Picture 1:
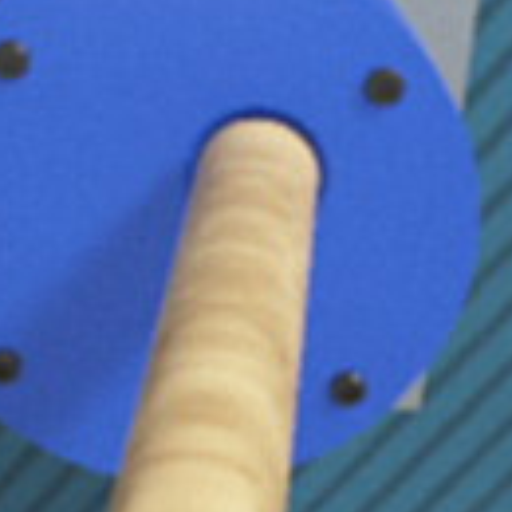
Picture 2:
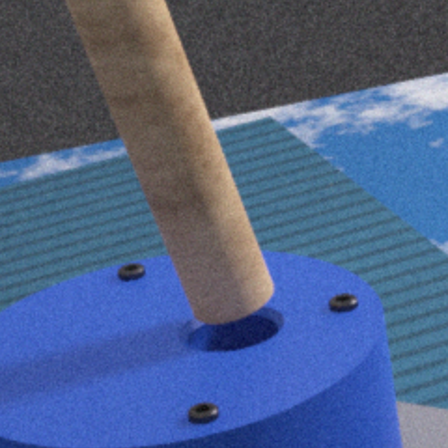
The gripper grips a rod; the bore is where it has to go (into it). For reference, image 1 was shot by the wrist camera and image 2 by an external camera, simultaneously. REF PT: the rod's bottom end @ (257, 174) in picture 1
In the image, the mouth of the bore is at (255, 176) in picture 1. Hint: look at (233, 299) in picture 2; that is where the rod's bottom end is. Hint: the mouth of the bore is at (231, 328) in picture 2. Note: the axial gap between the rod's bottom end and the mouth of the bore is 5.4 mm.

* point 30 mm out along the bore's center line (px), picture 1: (262, 252)
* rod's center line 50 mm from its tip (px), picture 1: (221, 376)
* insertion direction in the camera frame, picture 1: [0.00, -0.34, 0.94]
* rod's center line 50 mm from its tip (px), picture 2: (149, 88)
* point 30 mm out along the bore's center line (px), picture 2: (208, 194)
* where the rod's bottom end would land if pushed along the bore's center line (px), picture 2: (237, 323)
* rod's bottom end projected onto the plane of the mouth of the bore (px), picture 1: (256, 162)

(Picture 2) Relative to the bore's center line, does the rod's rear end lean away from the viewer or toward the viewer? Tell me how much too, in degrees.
toward, 4°

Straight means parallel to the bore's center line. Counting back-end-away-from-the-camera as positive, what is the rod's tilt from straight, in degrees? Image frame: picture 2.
-4 degrees

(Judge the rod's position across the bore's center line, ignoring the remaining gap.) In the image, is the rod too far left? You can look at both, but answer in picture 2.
No

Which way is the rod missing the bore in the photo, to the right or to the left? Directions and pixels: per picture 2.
It's missing it to the right.

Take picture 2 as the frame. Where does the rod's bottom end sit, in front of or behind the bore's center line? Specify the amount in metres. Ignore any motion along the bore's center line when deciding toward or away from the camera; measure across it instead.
behind, 0.0018 m

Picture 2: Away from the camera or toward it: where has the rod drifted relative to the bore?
Away from it

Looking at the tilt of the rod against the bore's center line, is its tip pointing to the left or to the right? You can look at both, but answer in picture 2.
right

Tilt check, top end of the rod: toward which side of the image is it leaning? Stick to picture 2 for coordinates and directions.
Left
